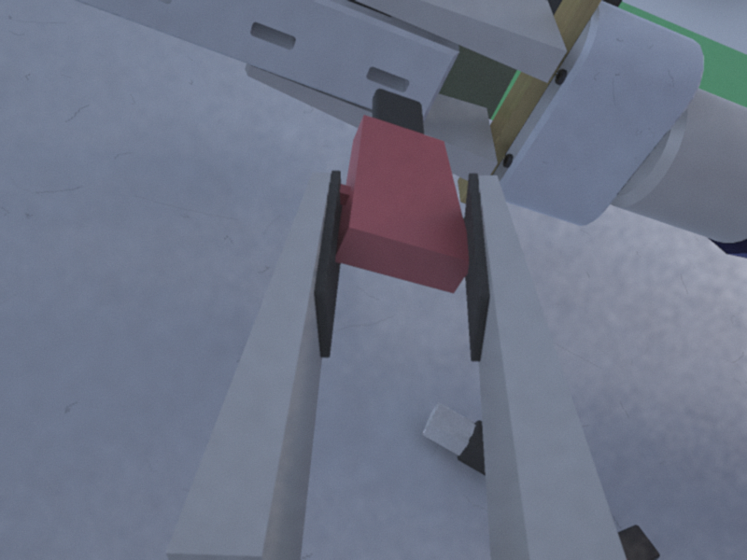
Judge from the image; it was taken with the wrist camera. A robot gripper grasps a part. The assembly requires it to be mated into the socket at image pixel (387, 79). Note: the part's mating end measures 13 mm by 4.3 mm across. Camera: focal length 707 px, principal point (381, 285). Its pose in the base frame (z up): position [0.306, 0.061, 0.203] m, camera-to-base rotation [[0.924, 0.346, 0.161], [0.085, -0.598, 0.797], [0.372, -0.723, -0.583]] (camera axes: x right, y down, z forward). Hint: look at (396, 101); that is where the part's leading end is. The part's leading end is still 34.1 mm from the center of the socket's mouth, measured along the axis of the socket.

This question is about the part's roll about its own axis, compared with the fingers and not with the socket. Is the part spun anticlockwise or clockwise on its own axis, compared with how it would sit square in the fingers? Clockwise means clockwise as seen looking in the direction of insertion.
clockwise

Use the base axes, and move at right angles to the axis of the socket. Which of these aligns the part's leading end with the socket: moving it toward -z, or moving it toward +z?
-z

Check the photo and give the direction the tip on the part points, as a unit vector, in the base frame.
[-0.14, 0.98, 0.11]

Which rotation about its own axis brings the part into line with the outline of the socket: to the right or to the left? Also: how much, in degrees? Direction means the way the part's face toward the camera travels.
0°

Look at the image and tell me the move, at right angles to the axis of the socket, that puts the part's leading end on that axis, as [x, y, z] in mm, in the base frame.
[1.4, 1.5, -12.6]

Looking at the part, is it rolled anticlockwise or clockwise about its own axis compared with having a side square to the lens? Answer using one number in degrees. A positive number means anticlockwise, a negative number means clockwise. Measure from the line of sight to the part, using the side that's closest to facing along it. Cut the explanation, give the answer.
-24

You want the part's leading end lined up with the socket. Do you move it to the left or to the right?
left

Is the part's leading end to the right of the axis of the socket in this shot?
yes

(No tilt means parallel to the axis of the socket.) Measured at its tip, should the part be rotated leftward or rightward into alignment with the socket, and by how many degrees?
Rightward, 3°

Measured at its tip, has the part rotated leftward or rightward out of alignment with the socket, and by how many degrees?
Leftward, 3°

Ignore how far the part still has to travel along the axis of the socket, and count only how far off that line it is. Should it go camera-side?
No.

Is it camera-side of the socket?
Yes.
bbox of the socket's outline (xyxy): [365, 65, 410, 93]
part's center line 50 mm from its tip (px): (402, 228)
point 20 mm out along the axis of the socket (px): (385, 114)
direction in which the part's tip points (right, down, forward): [-0.01, -0.72, 0.70]
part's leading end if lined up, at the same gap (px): (384, 141)
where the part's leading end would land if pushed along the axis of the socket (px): (399, 41)
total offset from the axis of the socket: 13 mm
